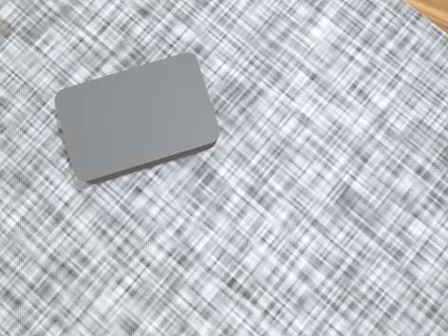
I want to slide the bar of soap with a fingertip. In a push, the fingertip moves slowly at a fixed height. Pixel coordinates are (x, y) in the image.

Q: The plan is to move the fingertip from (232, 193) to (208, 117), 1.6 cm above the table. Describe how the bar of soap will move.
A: It slides, and turns counterclockwise by about 25° (seen from above).
